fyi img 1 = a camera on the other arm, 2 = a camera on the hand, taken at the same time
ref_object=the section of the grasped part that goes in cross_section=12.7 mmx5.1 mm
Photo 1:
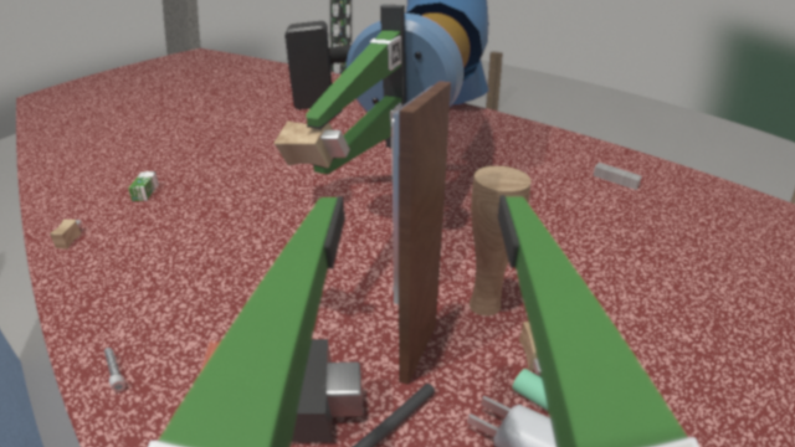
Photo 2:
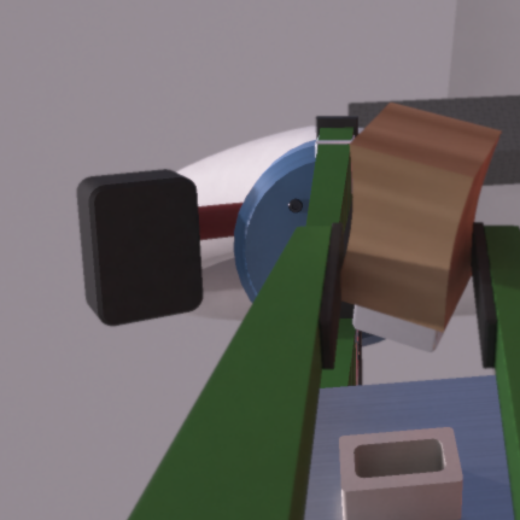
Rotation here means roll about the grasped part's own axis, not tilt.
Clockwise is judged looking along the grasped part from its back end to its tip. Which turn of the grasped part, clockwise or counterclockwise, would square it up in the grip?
Counterclockwise
